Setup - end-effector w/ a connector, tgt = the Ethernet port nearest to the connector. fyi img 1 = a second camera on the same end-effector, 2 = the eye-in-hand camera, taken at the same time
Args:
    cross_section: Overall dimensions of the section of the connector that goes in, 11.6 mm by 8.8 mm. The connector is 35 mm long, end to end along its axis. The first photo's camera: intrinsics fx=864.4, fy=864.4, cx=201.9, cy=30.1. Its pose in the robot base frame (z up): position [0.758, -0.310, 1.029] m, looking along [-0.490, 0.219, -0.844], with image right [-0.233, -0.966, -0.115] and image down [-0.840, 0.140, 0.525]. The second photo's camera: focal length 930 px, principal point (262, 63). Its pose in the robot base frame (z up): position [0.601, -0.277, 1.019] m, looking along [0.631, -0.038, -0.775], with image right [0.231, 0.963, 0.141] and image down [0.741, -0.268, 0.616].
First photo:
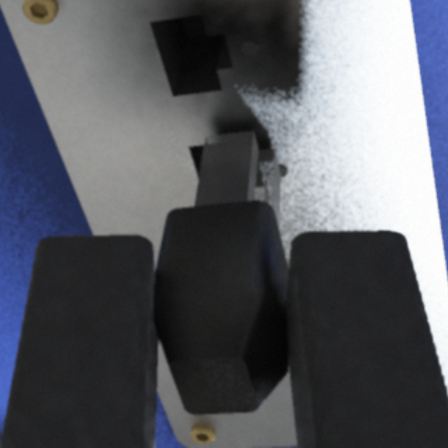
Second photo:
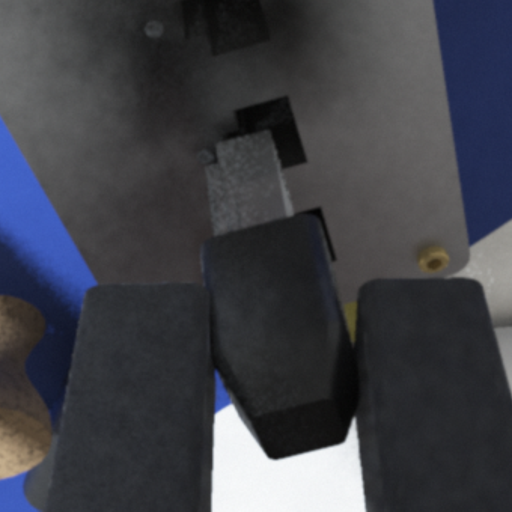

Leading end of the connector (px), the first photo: (238, 165)
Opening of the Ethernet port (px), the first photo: (221, 176)
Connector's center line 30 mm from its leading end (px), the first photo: (218, 346)
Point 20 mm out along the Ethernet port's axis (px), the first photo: (205, 285)
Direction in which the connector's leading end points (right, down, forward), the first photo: [0.11, -0.52, 0.85]
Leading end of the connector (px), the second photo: (253, 167)
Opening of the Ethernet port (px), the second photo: (271, 137)
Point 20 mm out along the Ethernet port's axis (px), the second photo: (299, 265)
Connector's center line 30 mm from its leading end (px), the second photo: (291, 383)
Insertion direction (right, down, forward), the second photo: [-0.14, -0.62, 0.78]
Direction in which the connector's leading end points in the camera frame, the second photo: [-0.13, -0.62, 0.77]
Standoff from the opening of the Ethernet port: 1 mm
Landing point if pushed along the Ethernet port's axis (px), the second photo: (251, 159)
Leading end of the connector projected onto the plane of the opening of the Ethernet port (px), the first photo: (239, 158)
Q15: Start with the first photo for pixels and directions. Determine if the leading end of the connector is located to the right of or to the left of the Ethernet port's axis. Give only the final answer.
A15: Right
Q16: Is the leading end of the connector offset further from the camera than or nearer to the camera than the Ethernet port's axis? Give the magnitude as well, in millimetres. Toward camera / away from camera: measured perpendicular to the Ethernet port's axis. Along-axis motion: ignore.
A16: Nearer, 4 mm
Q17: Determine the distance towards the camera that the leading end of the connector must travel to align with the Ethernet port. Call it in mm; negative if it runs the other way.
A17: -4
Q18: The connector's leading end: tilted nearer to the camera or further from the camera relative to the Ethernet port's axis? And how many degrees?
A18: Further, 0.5 degrees
